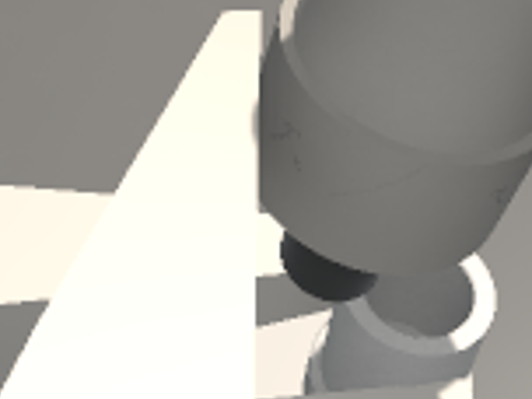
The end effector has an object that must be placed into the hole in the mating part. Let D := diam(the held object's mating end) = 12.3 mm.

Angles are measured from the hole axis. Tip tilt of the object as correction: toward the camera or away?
As correction, the tip should be tilted 2° away from the camera.

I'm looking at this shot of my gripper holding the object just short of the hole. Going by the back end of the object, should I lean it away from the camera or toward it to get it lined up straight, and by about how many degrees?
Toward the camera, 2°

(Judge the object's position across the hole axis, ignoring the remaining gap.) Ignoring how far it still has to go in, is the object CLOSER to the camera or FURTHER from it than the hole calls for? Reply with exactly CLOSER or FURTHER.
CLOSER

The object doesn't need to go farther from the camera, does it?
Yes, it does.

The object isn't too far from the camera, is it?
No, it isn't.

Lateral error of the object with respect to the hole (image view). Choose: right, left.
Left

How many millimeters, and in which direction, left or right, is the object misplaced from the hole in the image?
11.4 mm, left

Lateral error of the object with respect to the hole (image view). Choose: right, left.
Left

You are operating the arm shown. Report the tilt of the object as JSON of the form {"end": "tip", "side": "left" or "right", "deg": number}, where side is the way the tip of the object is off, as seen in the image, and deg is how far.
{"end": "tip", "side": "left", "deg": 7}

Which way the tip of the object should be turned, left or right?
It should be turned to the right.
